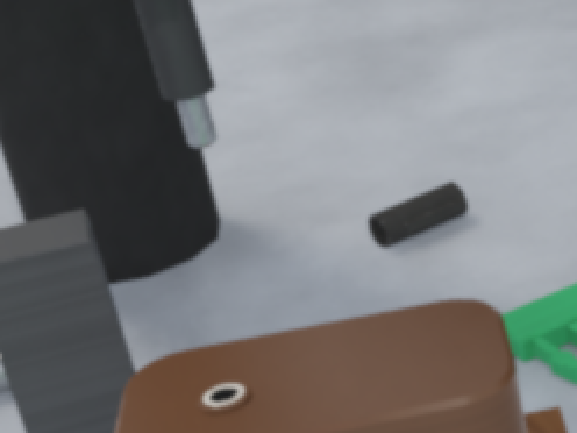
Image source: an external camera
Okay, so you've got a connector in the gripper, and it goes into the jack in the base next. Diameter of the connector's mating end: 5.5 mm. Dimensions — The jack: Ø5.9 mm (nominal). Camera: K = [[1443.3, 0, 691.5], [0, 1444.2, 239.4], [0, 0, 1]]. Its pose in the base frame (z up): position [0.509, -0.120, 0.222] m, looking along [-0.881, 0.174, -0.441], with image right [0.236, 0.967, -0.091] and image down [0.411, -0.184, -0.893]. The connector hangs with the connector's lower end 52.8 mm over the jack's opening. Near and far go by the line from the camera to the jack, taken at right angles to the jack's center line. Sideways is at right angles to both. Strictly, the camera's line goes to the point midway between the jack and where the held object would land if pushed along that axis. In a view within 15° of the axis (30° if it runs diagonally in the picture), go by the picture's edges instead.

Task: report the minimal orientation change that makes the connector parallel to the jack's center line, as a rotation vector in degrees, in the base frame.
[-1, 0, 0]
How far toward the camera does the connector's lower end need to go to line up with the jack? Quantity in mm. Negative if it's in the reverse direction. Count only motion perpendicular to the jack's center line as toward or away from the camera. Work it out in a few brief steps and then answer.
Lower end at (204, 144), jack at (223, 394)
Gap along the axis ≈ 52.8 mm
Pushed straight in, it lands at (264, 376)
Its miss has a component of 7.3 px away from the camera
Scale that way ≈ 2.3 px/mm
Offset = 7.3 / 2.3 = 3.2 mm
Answer: +3.2
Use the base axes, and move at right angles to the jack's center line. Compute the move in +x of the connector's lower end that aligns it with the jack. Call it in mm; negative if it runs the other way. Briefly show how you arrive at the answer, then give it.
Move right ≈ -8.7 mm, along [-0.16, 0.99, 0.00]
Move away from the camera ≈ -3.2 mm, along [-0.99, -0.16, 0.00]
x: -8.7 × -0.16 + -3.2 × -0.99 = 4.6 mm
Answer: +4.6
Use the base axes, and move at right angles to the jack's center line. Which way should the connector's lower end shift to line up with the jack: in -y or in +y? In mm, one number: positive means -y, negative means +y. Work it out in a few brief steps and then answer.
Move right ≈ -8.7 mm, along [-0.16, 0.99, 0.00]
Move away from the camera ≈ -3.2 mm, along [-0.99, -0.16, 0.00]
y: -8.7 × 0.99 + -3.2 × -0.16 = -8.1 mm
Answer: +8.1
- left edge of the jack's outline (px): (209, 398)
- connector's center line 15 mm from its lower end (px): (183, 71)
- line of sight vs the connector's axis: 71 degrees
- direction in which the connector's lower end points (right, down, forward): [0.11, 0.89, 0.45]
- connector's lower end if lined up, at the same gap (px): (158, 160)
